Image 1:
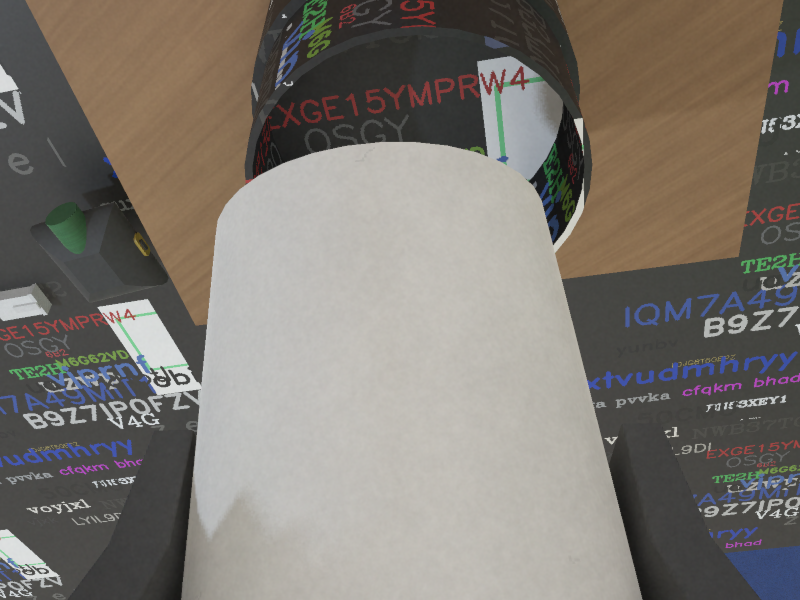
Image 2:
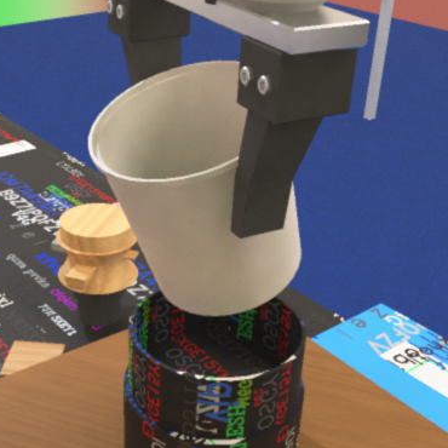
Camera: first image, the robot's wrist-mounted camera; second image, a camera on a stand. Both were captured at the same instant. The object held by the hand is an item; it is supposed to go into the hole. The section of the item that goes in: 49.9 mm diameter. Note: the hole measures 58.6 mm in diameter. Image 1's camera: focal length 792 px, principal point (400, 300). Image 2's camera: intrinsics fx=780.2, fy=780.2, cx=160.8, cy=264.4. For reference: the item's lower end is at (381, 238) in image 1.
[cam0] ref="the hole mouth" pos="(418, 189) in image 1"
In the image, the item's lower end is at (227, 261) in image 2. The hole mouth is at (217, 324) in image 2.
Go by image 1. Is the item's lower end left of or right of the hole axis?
Left
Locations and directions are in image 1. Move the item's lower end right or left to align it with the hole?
Right
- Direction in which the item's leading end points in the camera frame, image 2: [0.26, 0.71, 0.66]
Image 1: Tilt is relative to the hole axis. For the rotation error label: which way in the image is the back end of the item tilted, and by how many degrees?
Right, 4°
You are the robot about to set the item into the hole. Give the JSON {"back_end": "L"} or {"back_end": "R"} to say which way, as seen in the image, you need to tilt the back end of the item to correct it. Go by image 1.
{"back_end": "L"}
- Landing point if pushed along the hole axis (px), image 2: (224, 311)
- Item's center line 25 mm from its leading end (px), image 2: (211, 206)
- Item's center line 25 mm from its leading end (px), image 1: (393, 393)
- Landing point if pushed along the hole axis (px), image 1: (382, 160)
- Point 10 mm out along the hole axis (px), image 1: (419, 225)
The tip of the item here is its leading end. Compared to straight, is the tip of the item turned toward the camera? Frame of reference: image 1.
Yes
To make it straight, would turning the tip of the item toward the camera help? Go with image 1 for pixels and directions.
No
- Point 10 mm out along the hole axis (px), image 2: (218, 300)
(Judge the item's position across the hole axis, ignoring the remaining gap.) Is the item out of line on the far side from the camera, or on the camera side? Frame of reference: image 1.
On the camera side, 6 mm.
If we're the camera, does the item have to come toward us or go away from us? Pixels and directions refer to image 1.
away from us
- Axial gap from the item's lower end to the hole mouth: 21 mm
